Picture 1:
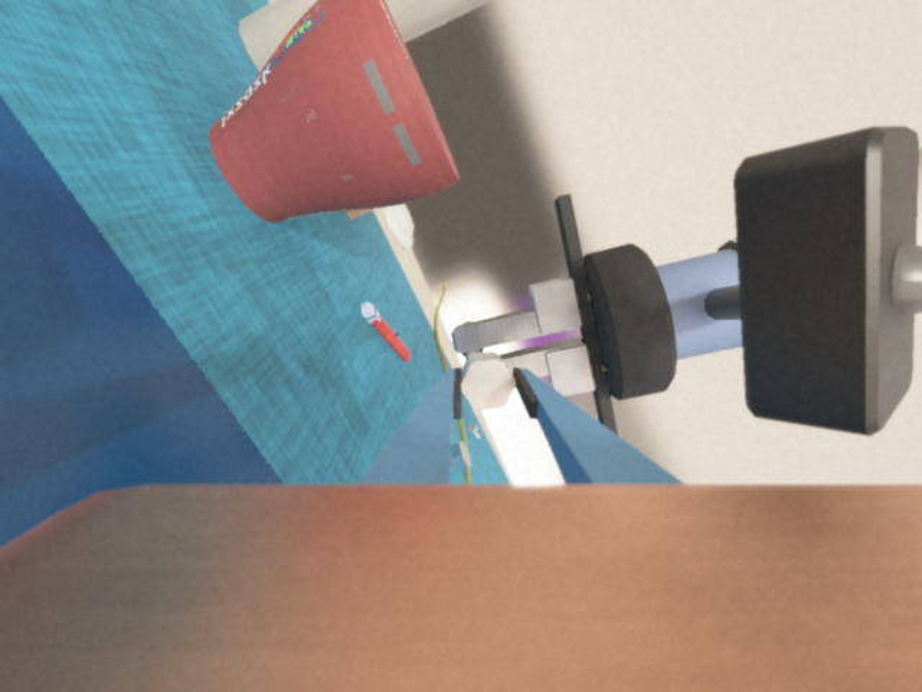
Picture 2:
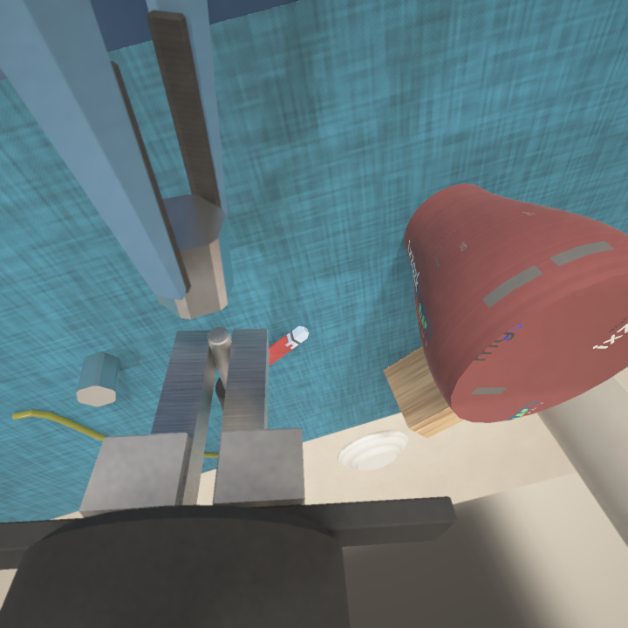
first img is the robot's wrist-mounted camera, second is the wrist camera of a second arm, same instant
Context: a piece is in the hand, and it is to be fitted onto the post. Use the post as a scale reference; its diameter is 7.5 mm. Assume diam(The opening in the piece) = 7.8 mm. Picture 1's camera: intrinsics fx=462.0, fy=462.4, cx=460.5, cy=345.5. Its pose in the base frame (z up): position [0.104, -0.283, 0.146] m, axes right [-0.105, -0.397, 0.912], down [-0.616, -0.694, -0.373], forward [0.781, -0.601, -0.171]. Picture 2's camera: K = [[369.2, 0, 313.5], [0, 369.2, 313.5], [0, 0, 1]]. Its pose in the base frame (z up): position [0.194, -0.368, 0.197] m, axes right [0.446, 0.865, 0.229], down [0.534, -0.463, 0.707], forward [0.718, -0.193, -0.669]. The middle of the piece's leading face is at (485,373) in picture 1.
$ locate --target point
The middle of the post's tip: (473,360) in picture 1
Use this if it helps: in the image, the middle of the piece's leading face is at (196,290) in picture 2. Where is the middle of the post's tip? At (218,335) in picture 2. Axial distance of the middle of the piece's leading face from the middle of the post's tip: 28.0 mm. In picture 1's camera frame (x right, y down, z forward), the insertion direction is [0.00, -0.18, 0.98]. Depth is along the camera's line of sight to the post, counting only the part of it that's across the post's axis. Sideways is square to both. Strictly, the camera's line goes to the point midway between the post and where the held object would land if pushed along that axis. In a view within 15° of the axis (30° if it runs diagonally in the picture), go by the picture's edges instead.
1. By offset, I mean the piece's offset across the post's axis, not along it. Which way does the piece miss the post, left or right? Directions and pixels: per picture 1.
right
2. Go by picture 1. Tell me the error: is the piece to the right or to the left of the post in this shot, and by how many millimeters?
To the right, 4.3 millimeters
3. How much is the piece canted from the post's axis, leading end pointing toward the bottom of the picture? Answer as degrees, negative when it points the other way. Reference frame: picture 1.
+3
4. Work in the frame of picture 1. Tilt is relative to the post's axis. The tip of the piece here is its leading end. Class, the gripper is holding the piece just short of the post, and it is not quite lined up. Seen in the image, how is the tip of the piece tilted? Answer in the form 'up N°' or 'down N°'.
down 3°
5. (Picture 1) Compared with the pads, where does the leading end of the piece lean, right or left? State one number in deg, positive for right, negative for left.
0
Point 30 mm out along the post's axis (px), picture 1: (475,375)
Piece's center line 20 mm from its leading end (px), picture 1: (487,383)
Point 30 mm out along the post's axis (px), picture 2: (200,273)
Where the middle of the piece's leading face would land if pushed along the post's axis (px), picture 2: (214,345)
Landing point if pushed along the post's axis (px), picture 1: (482,360)
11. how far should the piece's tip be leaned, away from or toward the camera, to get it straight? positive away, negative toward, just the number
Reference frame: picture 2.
-2°
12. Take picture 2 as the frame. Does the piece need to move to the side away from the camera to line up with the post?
Yes
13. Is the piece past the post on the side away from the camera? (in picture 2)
No
